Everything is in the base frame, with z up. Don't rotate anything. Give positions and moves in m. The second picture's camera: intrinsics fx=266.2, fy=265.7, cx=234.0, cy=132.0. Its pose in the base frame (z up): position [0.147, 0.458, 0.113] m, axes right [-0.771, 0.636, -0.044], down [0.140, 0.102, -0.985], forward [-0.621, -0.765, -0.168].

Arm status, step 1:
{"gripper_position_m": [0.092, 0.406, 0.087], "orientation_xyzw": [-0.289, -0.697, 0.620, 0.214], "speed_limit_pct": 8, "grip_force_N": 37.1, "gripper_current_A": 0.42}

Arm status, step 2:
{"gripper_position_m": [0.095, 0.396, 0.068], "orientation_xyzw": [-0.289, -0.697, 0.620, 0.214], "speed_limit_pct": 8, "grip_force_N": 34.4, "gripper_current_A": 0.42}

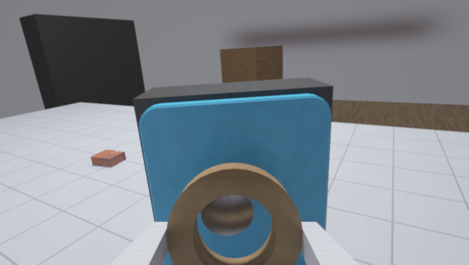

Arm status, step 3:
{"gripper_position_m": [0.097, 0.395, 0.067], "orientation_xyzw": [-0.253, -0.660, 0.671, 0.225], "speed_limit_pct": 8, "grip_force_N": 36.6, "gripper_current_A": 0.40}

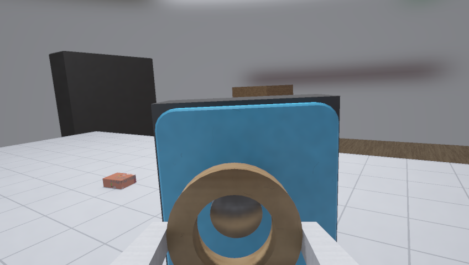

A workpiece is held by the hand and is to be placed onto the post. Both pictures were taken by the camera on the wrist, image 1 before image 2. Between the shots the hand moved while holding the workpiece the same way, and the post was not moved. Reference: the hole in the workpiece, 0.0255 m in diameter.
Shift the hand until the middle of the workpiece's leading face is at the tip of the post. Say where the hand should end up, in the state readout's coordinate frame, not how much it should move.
[0.092, 0.389, 0.066]
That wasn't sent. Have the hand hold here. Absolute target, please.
[0.097, 0.395, 0.067]
